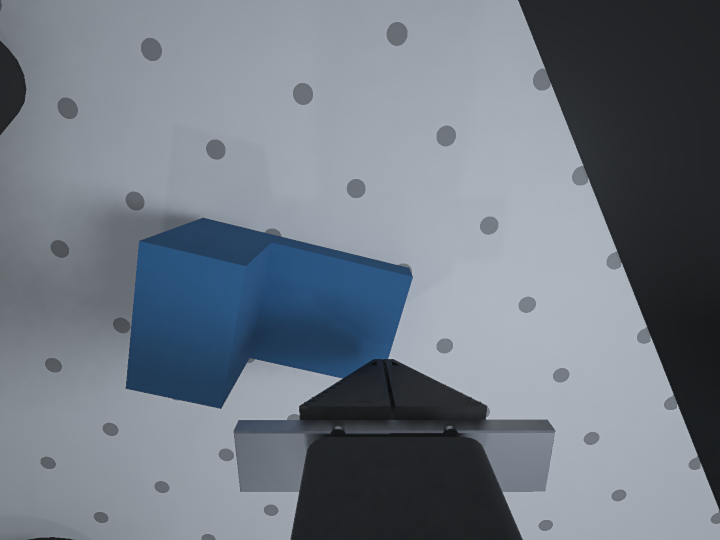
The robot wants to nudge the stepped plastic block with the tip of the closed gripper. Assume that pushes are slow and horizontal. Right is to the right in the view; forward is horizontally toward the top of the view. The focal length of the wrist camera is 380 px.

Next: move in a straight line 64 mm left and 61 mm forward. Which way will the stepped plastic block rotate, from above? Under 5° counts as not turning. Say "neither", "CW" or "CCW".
CCW
